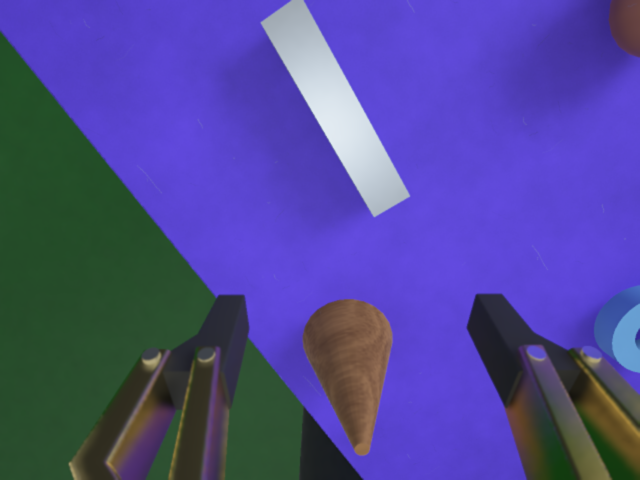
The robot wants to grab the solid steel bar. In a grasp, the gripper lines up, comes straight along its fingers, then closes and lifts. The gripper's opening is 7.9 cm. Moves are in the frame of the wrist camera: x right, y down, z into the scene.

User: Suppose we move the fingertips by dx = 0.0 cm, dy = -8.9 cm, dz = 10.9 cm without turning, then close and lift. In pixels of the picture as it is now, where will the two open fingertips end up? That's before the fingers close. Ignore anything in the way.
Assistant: (279, 142) and (400, 142)

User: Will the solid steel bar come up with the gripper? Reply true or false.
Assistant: true

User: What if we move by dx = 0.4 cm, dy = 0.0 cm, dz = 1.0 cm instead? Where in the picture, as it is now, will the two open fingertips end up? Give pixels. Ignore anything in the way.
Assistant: (262, 307) and (469, 306)

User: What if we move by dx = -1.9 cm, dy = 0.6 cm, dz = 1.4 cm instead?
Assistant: (206, 321) and (408, 320)
